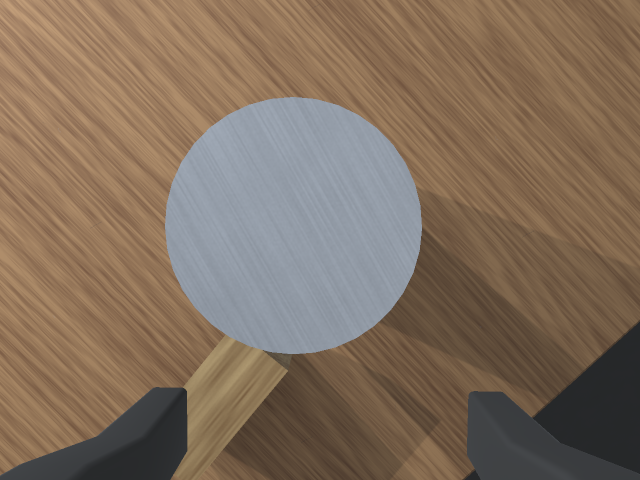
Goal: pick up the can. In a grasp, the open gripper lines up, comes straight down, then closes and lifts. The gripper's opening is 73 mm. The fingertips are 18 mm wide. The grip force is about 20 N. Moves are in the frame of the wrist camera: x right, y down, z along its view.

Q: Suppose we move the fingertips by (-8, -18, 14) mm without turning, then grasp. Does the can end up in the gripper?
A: No
